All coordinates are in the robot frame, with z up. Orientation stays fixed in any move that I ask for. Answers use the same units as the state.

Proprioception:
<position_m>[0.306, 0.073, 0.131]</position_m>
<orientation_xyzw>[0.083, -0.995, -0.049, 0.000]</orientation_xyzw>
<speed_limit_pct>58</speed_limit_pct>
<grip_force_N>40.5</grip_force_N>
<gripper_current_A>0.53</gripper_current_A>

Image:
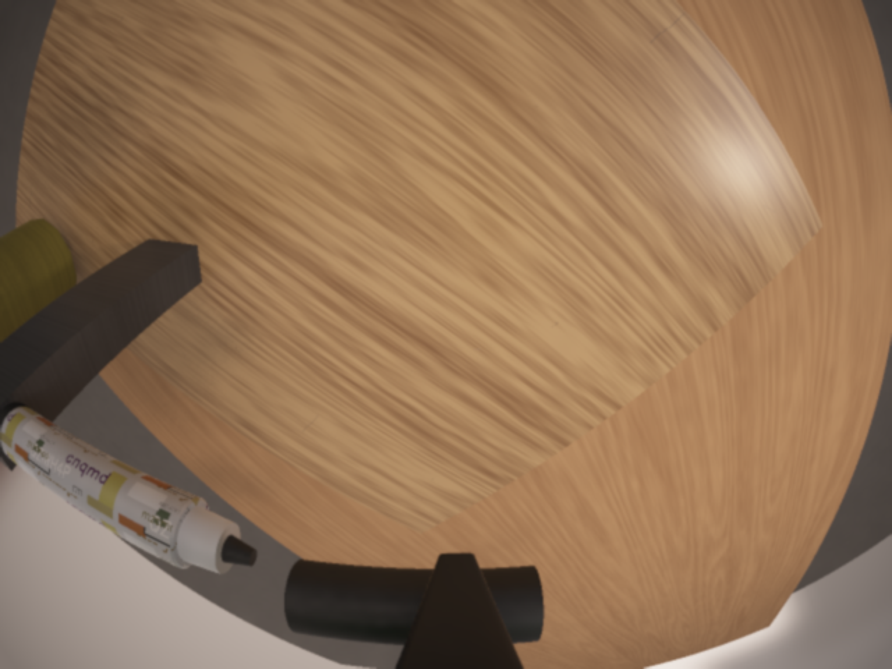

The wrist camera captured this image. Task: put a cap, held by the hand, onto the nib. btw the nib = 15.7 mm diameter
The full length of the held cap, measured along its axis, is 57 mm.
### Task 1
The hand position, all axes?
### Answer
[0.306, 0.073, 0.131]
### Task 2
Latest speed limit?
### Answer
58%
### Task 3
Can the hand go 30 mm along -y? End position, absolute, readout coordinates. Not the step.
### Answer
[0.306, 0.043, 0.131]
